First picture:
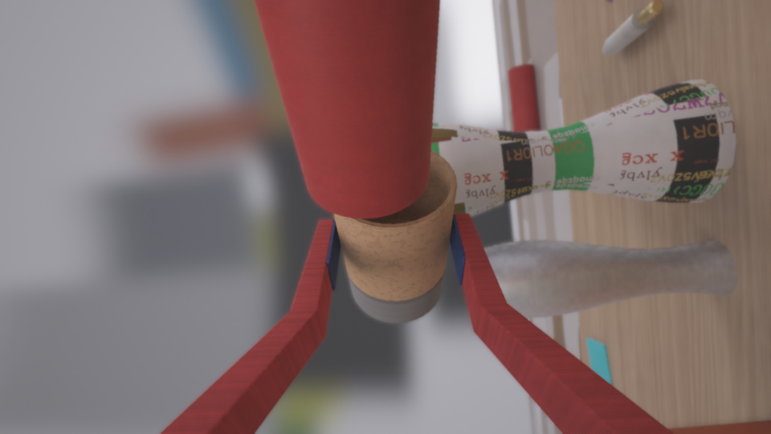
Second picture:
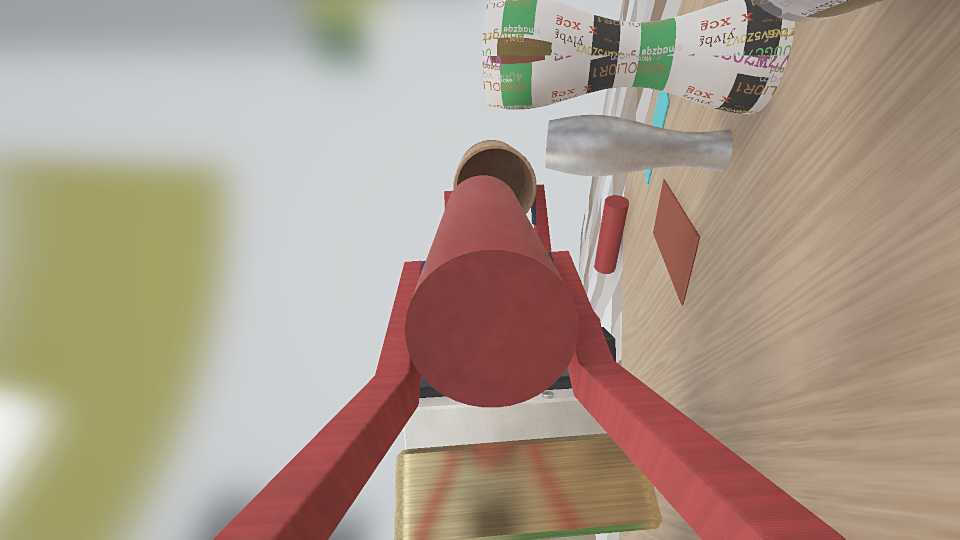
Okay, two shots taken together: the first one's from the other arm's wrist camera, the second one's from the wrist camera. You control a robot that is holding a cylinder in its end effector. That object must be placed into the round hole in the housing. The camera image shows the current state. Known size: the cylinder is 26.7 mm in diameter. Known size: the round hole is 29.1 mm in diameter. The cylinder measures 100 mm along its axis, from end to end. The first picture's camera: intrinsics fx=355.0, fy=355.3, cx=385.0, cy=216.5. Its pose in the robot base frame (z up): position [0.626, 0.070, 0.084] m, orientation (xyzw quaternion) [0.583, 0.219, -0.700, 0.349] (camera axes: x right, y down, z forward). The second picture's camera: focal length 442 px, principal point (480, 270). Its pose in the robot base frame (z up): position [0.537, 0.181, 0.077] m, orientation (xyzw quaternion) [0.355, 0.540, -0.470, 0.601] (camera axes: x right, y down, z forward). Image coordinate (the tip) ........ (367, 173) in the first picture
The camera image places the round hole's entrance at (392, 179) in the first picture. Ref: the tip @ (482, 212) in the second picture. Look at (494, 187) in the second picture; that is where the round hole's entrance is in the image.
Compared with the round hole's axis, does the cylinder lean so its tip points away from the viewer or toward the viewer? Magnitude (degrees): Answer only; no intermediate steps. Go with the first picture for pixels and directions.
0°
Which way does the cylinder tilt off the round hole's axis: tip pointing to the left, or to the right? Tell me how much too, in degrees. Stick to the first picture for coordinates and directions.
0°
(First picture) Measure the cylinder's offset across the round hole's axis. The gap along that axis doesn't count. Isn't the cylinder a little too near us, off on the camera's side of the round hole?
Yes
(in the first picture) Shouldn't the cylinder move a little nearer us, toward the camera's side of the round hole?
No
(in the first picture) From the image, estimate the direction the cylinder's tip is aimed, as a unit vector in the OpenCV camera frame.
[0.04, 0.67, 0.74]
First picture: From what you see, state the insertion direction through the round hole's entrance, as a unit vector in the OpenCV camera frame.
[0.05, 0.67, 0.74]
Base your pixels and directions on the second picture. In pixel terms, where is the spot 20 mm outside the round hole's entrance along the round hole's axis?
(497, 196)
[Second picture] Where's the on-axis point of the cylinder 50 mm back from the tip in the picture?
(485, 248)
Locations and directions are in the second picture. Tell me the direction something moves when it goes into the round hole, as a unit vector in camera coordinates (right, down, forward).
[-0.01, -0.32, 0.95]
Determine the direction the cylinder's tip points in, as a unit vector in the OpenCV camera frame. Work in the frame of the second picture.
[-0.01, -0.31, 0.95]
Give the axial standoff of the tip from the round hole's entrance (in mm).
8.9 mm
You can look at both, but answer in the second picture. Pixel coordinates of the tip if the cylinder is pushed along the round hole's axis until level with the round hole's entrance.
(482, 207)
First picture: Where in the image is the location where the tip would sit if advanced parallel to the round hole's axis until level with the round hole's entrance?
(371, 201)
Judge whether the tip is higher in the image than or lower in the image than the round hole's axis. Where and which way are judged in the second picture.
lower
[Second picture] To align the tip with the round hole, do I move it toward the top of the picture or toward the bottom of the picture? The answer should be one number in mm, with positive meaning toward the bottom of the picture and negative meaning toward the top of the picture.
-7.6
